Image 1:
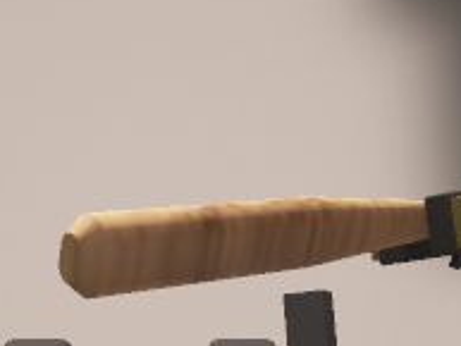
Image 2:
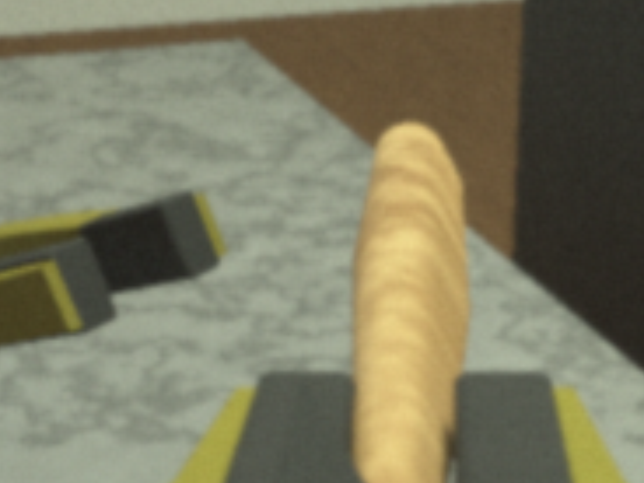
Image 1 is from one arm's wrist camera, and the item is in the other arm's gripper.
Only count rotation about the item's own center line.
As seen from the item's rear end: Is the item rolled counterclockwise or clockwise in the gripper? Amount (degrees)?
Counterclockwise, 27.8°

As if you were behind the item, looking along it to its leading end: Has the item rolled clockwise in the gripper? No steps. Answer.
No

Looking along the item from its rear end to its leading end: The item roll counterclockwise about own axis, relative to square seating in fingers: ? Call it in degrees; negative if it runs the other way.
27.8
